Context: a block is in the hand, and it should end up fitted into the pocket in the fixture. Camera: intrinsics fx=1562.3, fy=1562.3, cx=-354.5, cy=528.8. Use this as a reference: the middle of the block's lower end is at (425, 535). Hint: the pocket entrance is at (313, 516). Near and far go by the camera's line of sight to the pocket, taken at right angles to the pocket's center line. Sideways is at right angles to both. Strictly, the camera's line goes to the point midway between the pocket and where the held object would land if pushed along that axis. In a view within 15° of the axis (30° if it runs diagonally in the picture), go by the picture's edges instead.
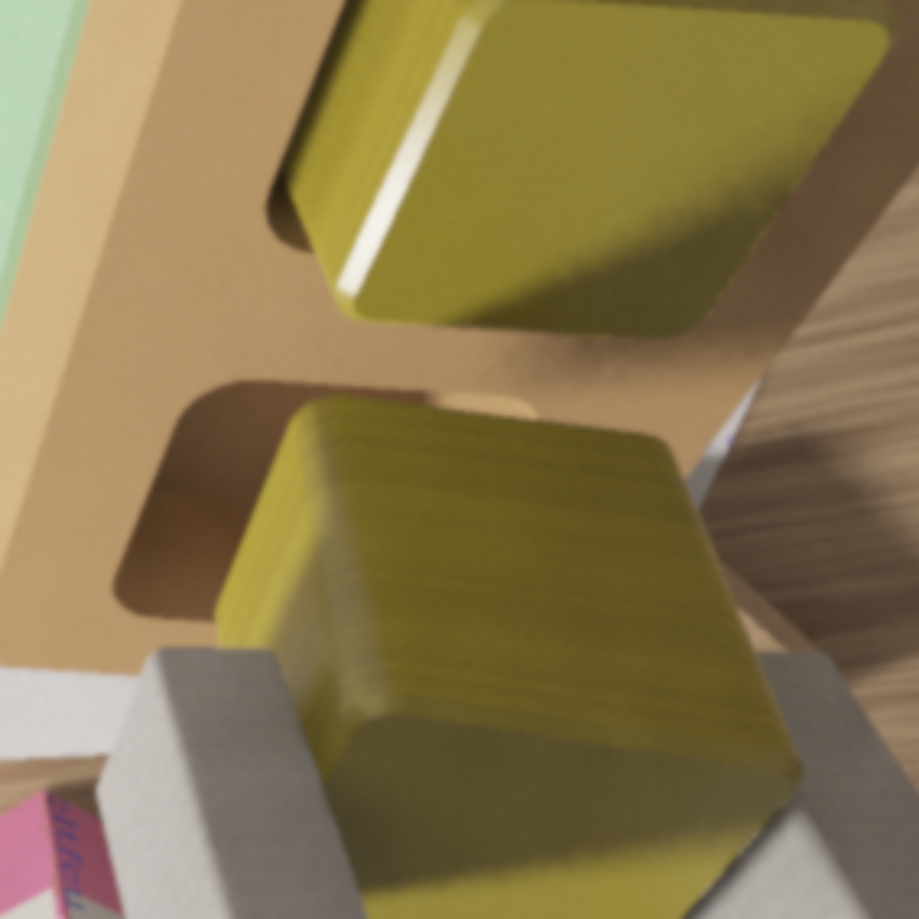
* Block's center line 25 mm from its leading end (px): (495, 839)
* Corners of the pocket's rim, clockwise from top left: (194, 374), (564, 400), (414, 636), (98, 615)
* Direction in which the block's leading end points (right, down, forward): [0.19, -0.69, 0.70]
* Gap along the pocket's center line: 14 mm
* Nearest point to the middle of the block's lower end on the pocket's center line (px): (358, 649)
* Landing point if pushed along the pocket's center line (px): (370, 401)
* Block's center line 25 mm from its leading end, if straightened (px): (554, 853)
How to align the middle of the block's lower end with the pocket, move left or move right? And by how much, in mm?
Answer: Left, 7 mm
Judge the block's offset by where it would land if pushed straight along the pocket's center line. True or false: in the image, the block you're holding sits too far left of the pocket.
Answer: False
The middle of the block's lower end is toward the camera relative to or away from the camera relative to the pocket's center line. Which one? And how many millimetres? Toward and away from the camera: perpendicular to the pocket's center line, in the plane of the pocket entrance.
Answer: Toward, 10 mm
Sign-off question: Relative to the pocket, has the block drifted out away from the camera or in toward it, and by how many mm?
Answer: In toward the camera, 10 mm
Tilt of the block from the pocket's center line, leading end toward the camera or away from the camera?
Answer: Away
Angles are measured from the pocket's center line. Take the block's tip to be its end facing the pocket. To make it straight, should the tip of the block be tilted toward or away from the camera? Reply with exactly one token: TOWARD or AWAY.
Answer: TOWARD
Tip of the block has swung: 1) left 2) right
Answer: 2
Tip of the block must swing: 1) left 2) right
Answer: 1
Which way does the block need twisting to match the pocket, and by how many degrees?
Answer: Clockwise, 2°
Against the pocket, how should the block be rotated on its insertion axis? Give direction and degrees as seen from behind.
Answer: Clockwise 2°
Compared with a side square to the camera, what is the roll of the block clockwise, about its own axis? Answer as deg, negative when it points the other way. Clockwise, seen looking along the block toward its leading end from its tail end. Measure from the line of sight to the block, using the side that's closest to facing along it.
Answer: 28
